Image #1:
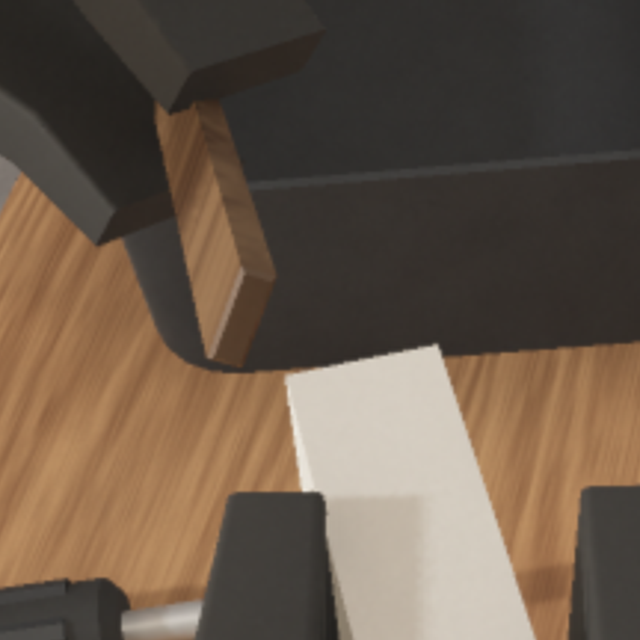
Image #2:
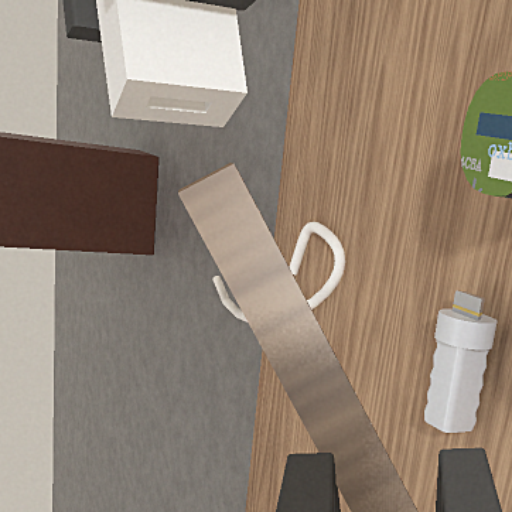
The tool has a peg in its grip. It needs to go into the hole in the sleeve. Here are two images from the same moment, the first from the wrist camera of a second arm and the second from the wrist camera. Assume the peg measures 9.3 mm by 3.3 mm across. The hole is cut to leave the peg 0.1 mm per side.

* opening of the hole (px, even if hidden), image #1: (368, 430)
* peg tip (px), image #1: (242, 319)
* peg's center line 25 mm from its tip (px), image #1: (214, 214)
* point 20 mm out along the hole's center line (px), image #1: (318, 260)
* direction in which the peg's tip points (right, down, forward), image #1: [0.23, 0.50, -0.83]
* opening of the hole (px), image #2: (179, 105)
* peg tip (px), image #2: (206, 177)
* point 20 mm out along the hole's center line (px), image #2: (196, 229)
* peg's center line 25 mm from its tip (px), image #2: (287, 329)
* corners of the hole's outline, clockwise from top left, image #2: (150, 96), (212, 102), (205, 113), (145, 107)
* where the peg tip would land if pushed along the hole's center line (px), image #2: (192, 80)
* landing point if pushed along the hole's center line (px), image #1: (274, 450)
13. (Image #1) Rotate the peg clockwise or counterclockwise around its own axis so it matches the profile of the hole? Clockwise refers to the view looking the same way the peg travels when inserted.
clockwise
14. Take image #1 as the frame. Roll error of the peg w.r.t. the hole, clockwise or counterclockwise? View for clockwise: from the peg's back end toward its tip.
counterclockwise
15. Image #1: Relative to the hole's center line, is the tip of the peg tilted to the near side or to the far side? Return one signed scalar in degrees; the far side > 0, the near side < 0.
-23
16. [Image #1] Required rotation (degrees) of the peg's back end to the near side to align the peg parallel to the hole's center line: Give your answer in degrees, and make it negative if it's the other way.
+23
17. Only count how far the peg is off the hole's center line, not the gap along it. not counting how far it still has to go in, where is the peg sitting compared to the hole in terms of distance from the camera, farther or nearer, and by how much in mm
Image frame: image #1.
nearer, 0.7 mm
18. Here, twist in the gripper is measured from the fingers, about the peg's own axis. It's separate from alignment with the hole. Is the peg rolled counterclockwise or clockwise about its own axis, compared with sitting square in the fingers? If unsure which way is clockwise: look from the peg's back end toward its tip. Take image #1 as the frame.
clockwise
